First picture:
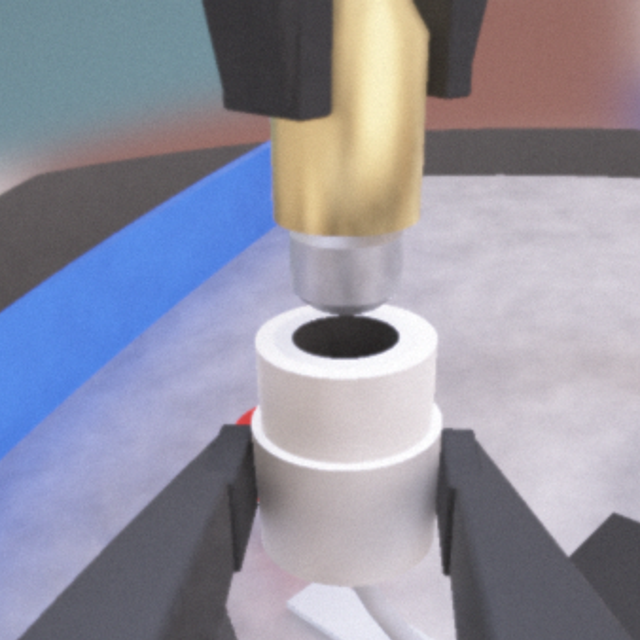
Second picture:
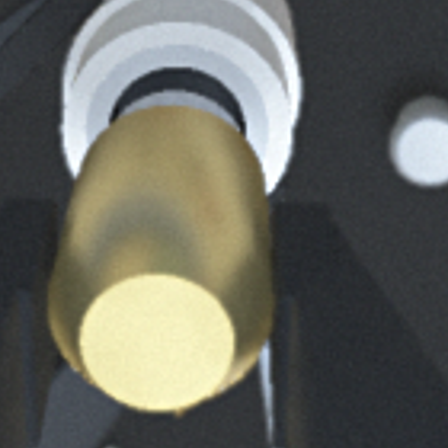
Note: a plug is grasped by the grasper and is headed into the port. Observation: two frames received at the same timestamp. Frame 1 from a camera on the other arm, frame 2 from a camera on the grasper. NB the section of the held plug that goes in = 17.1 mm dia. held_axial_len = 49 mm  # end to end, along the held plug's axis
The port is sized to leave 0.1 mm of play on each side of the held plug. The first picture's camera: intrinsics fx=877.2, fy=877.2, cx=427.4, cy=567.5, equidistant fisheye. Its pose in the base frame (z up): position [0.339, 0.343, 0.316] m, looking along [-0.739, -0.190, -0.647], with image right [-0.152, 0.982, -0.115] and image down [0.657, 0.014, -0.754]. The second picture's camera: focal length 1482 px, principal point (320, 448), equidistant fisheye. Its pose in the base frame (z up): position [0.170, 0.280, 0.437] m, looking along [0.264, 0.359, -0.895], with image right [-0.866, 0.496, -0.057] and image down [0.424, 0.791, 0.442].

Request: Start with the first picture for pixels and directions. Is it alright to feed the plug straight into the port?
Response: Yes. It's lined up and straight, so slide it straight in.
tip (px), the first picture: (346, 299)
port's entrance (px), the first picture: (346, 336)
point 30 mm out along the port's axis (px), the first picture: (346, 151)
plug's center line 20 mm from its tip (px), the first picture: (346, 175)
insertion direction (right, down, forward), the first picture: [-0.04, 0.77, 0.64]
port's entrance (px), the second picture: (177, 131)
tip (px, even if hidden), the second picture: (175, 150)
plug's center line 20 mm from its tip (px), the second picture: (168, 217)
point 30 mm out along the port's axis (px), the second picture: (167, 230)
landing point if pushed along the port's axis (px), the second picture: (177, 132)
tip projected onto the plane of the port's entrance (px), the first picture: (346, 336)
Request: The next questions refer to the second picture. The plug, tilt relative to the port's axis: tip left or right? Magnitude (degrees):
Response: 0 degrees
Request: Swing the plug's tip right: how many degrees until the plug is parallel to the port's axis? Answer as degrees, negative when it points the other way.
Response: 0
